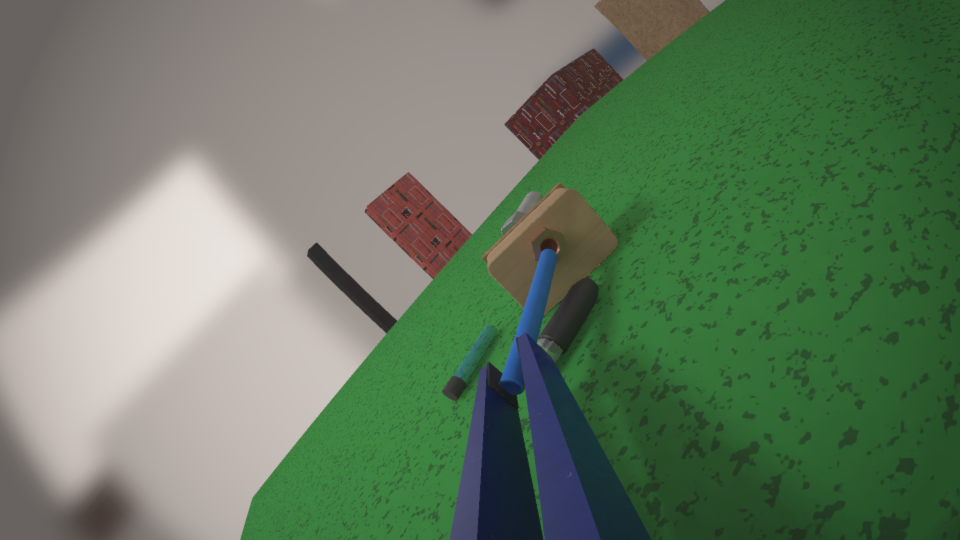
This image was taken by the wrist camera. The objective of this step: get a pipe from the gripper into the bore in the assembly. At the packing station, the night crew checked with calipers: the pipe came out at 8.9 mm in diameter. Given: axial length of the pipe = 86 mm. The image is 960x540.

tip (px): [548, 256]
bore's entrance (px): [549, 247]
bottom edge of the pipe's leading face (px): [548, 263]
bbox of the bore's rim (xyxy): [541, 239, 558, 256]
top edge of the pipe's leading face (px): [548, 249]
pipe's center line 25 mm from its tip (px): [541, 284]
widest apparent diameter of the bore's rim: 17 px
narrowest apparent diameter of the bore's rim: 17 px
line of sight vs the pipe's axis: 32°
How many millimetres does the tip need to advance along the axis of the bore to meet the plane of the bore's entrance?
Hard to tell from nearly end-on: probably 0 to 12 mm. A look from the side would help.
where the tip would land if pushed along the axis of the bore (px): [547, 255]
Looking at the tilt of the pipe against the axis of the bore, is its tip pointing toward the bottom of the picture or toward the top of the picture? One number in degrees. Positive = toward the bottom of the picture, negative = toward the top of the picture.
-20
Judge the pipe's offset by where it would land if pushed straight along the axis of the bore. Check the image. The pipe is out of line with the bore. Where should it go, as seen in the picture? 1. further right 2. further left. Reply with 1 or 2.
1
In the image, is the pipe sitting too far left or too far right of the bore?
Left
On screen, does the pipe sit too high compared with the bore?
No
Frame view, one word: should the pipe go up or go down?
up
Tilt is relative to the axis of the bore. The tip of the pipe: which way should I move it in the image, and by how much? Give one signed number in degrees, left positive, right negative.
17°
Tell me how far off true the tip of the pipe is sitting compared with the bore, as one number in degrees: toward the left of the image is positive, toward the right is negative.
-17°
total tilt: 27°
